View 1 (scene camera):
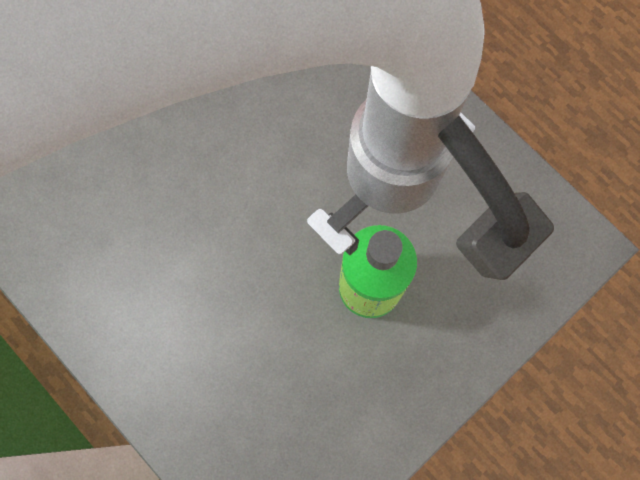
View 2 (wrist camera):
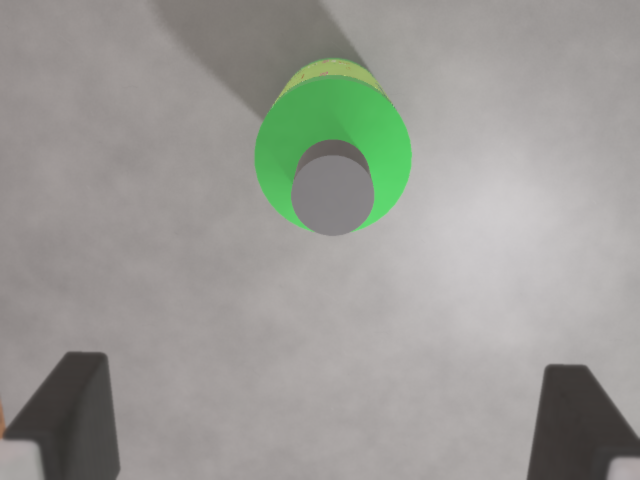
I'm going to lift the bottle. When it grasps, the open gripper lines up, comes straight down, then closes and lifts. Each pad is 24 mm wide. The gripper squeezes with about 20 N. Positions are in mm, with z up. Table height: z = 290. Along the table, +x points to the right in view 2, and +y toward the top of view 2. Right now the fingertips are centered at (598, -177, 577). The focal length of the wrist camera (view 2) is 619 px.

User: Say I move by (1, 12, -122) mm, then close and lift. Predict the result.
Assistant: It's held firmly, and lifts cleanly.

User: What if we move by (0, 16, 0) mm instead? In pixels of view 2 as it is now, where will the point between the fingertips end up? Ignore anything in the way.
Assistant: (324, 342)

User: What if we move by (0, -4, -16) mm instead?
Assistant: (324, 387)
